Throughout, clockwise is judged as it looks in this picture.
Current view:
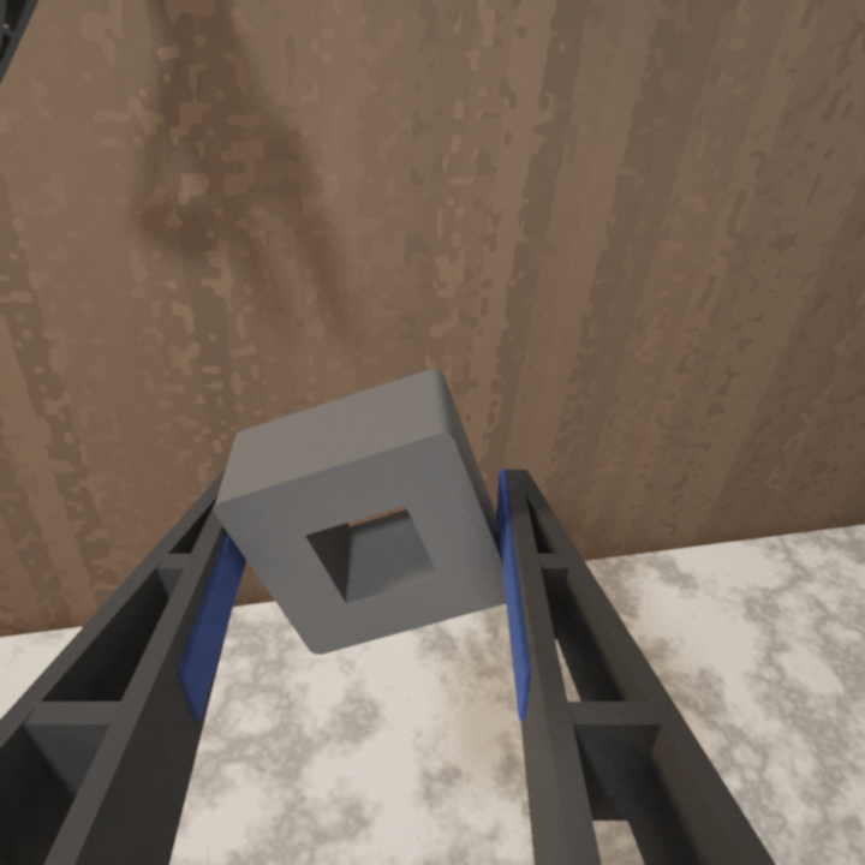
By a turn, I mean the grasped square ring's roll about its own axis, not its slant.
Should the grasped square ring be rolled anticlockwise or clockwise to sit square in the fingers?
Clockwise
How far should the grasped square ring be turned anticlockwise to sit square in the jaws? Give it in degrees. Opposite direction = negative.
-19
